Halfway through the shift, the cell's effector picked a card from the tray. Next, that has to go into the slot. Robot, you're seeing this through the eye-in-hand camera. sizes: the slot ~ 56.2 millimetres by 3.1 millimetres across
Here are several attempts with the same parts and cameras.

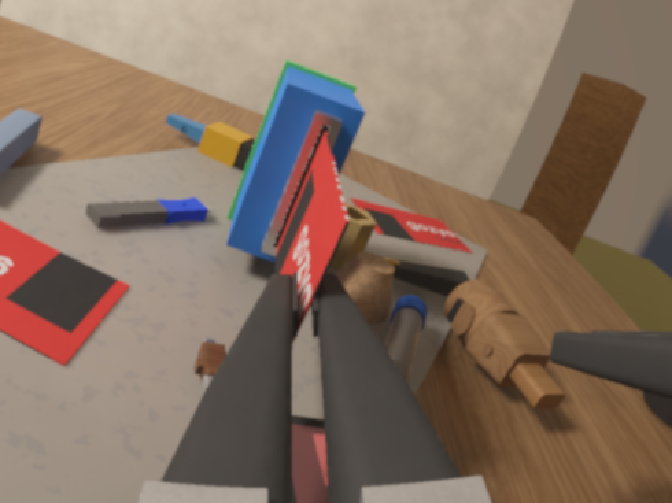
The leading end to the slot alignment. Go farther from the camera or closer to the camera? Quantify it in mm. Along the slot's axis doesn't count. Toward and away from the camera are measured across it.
0 mm
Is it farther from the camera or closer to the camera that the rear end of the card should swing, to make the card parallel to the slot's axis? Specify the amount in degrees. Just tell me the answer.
0 deg
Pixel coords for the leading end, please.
(300, 193)
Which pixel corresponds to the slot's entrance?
(300, 189)

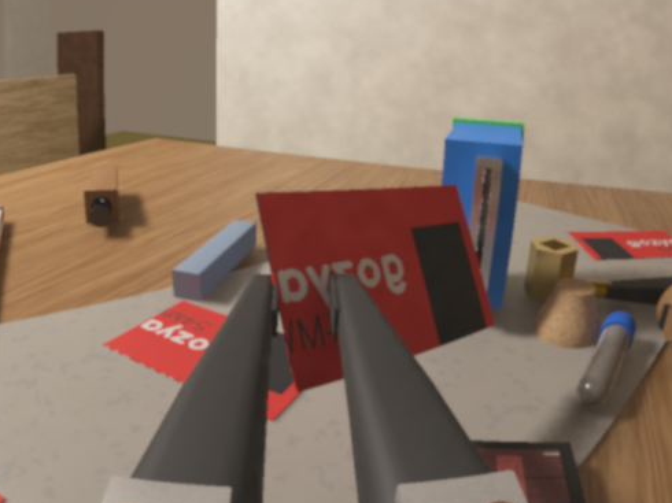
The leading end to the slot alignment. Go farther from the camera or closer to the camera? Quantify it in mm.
farther, 3 mm
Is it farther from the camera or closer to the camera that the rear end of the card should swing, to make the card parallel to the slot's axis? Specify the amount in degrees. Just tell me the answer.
farther, 5 deg
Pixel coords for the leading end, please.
(475, 254)
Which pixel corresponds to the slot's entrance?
(481, 233)

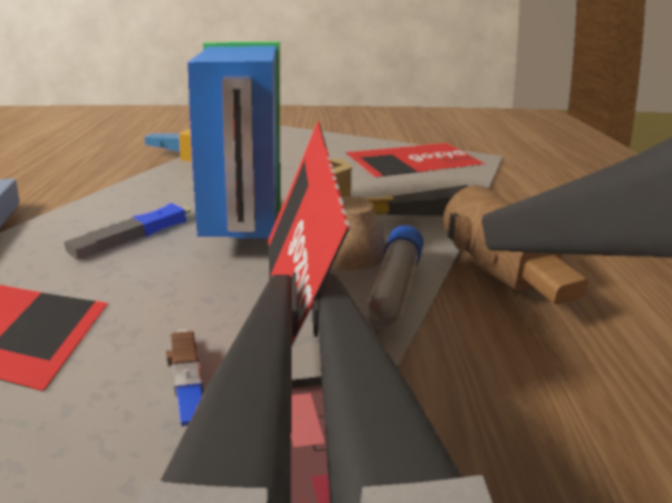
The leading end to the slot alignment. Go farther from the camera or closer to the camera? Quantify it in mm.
closer, 6 mm
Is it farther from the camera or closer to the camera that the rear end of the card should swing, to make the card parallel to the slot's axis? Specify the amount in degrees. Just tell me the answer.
closer, 2 deg
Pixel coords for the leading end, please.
(293, 183)
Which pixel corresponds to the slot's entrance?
(238, 158)

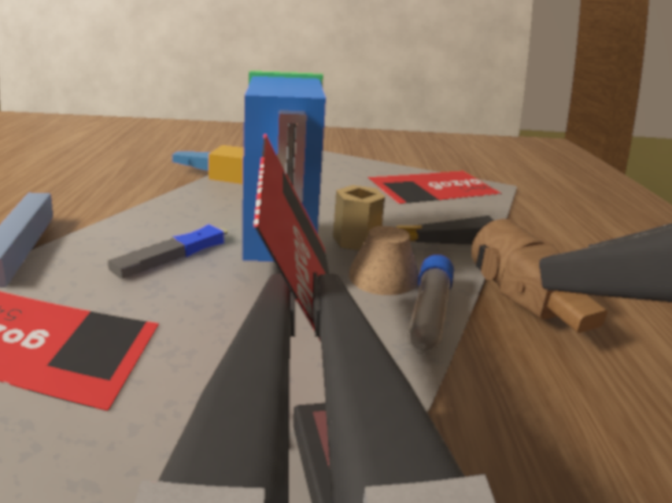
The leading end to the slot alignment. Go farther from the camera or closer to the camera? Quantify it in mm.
farther, 2 mm
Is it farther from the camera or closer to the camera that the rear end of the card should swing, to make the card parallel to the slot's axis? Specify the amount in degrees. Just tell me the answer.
0 deg
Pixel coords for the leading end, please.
(295, 193)
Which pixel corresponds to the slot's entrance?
(289, 189)

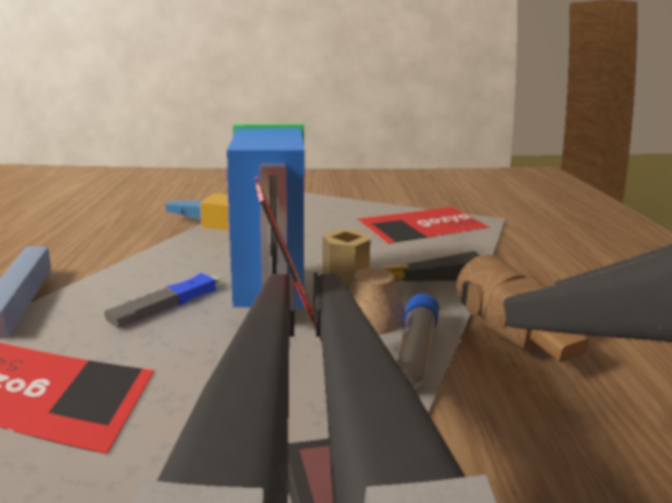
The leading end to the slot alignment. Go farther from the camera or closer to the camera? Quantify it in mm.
farther, 6 mm
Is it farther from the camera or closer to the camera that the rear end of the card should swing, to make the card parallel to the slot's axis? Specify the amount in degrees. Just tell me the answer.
farther, 11 deg
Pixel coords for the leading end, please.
(282, 238)
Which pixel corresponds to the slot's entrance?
(273, 237)
